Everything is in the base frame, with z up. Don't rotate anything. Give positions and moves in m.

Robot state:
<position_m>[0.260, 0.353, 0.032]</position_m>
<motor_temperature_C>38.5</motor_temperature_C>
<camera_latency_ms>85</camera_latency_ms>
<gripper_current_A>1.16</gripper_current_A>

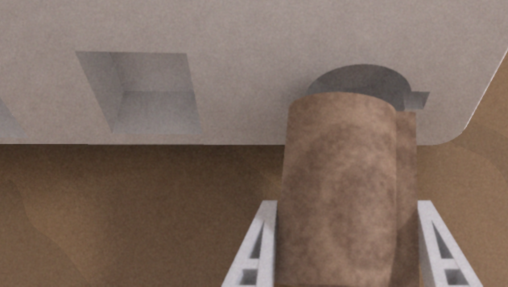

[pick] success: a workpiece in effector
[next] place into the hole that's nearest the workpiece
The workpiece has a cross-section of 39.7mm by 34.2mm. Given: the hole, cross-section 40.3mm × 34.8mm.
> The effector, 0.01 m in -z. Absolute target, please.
[0.260, 0.353, 0.022]
